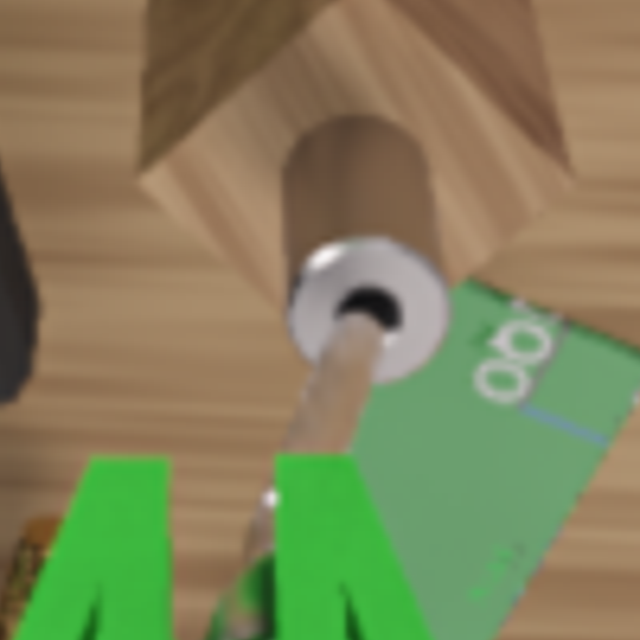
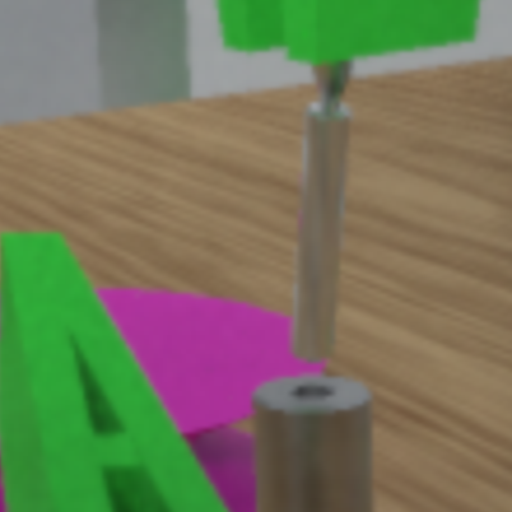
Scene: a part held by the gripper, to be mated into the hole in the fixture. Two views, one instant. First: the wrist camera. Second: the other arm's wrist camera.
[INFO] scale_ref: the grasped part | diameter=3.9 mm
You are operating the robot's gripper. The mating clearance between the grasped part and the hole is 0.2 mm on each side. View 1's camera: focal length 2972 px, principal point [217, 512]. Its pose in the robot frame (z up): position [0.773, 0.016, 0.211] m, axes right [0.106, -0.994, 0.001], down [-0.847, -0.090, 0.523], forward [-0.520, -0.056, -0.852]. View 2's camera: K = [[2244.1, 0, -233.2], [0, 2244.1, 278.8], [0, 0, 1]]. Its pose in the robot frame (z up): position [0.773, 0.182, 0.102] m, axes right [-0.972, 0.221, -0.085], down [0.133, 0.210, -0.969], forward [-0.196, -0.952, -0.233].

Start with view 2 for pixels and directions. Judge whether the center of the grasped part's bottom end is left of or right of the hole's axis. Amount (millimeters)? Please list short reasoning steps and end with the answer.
Leading end at [311, 354], hole at [311, 390]
Gap along the axis ≈ 3.8 mm
Pushed straight in, it lands at [312, 393]
Its miss has a component of 1.5 px right
Scale that way ≈ 11.04 px/mm
Offset = 1.5 / 11.04 = 0.1 mm
Final answer: right, 0.1 mm
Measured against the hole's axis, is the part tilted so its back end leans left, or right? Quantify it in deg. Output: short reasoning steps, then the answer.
Leading end at [311, 354]
20 mm back along its center line: [325, 154]
If it were straight, that would be at [305, 142]
The difference has a component of 19.4 px right
At about 11.5 px/mm, that's 19.4 / 11.5 = 1.7 mm
Its back end leans asin(1.7 / 20) = 5° that way, so its leading end points left
Final answer: right, 5°
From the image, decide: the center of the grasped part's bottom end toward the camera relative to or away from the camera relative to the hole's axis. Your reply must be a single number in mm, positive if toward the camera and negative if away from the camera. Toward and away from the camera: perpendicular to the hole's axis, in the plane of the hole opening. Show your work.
View 2: leading end at [311, 354], hole at [311, 390]
View 1: leading end at [357, 338], hole at [368, 316]
Let g be the gap along the axis, d the offset away from view 2's camera, and s the offset to the right in view 2
s ≈ 0.1 mm
In view 2 it looks 3.3 mm out along the axis: 0.96 g + 0.29 d = 3.3
In view 1 it looks -0.8 mm across the axis (right is positive): 0.79 d - 0.62 s = -0.8
Solving: g = 3.7 mm, d = -0.9 mm
Final answer: 0.9
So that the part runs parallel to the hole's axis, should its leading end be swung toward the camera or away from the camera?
toward
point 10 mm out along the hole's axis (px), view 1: [375, 391]
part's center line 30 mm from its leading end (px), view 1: [266, 573]
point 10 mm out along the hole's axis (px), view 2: [307, 287]
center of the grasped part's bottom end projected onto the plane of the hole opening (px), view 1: [355, 311]
